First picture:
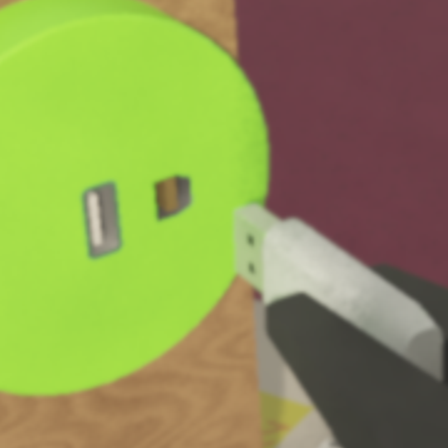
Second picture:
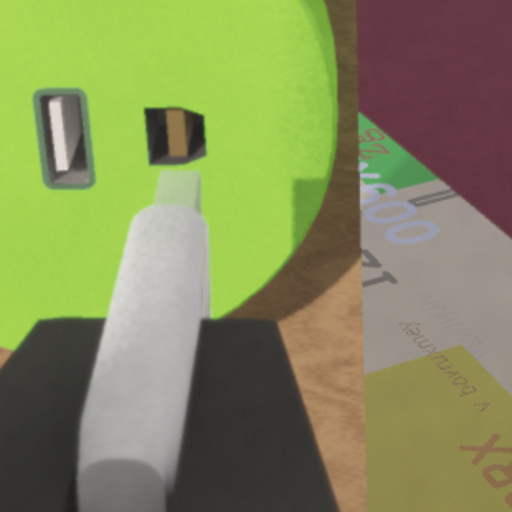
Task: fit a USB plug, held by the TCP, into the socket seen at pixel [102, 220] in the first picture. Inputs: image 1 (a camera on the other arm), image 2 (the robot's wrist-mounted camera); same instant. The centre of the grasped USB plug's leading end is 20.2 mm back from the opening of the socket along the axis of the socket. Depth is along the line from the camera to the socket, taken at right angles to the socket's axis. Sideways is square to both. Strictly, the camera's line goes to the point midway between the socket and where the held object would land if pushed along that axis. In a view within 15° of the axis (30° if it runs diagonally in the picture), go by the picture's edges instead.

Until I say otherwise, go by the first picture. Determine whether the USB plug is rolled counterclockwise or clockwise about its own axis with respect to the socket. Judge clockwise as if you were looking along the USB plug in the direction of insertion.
Clockwise

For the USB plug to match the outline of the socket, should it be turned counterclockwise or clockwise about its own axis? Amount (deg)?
2 degrees counterclockwise

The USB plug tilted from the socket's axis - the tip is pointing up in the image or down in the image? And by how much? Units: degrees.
0 degrees

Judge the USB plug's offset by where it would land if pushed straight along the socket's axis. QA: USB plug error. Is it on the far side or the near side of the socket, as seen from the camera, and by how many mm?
Far side, 11 mm

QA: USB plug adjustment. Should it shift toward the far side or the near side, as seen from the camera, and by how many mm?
Near side, 11 mm

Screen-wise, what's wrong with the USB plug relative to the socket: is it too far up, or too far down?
It's too far up on the screen.

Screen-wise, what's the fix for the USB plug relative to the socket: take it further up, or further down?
Take it further down on the screen.
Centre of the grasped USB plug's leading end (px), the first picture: (245, 237)
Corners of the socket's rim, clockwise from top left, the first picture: (85, 193), (112, 184), (118, 247), (92, 256)
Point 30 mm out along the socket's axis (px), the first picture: (187, 292)
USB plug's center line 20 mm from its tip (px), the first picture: (309, 285)
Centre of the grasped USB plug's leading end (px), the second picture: (182, 216)
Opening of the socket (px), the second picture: (64, 139)
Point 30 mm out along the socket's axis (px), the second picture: (16, 263)
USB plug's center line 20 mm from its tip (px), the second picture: (163, 315)
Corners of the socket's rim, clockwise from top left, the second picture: (39, 94), (79, 93), (89, 182), (50, 183)
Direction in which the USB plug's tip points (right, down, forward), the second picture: [0.00, -0.39, 0.92]
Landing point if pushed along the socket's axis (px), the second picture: (197, 137)
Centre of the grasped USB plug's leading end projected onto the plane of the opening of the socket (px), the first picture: (186, 193)

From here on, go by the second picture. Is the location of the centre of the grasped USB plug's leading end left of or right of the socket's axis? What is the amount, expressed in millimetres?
16 mm right

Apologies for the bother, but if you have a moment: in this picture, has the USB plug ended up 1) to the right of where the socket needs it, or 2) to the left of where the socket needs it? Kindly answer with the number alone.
1
